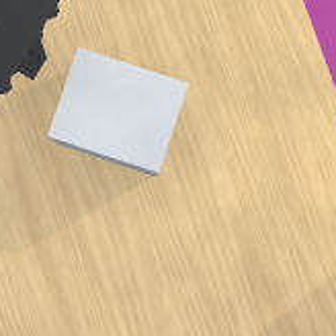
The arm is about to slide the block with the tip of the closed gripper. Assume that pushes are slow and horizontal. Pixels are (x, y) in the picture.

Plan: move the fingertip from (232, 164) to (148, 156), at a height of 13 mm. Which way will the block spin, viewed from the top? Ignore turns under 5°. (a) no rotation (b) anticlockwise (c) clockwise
c
